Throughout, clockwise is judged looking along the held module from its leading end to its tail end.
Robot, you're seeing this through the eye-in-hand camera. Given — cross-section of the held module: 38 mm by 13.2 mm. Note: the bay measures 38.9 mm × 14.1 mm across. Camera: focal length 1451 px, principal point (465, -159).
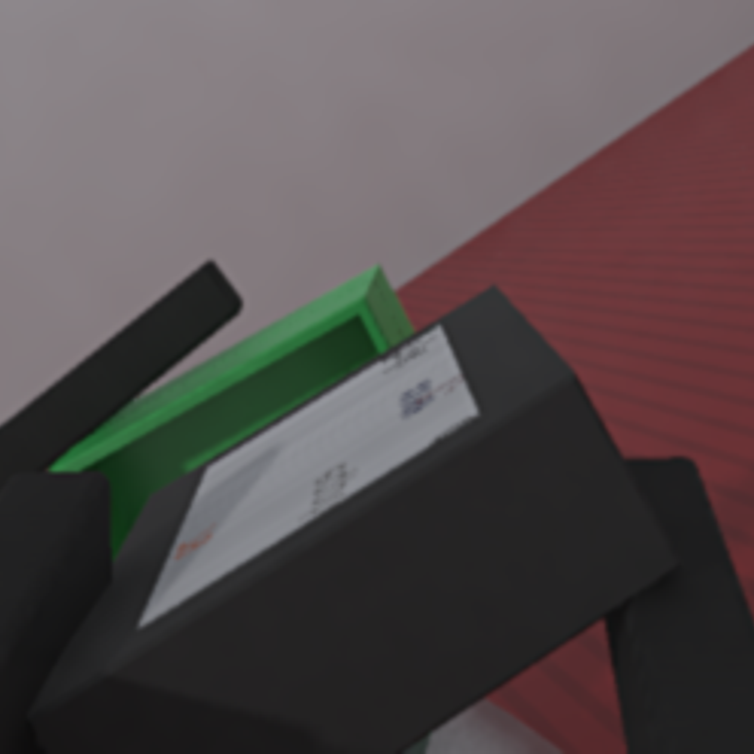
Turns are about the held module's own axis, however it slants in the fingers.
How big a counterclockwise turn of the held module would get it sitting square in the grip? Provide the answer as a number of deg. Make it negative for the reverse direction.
28.7
